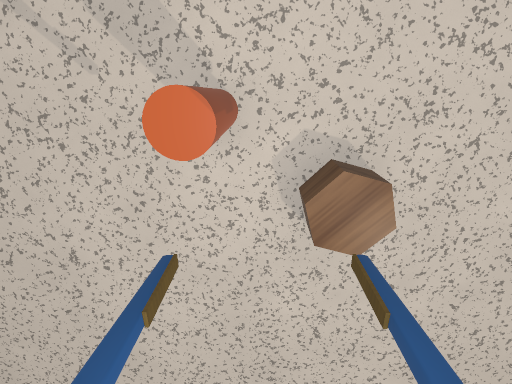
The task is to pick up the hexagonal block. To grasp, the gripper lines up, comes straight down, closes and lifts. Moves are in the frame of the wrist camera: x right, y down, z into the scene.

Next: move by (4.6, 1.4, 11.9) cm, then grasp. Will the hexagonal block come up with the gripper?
No

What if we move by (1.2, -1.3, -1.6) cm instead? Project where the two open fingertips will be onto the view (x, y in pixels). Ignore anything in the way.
(197, 237) and (398, 236)

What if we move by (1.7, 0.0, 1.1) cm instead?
(220, 253) and (378, 253)

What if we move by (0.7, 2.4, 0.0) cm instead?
(193, 314) and (367, 315)
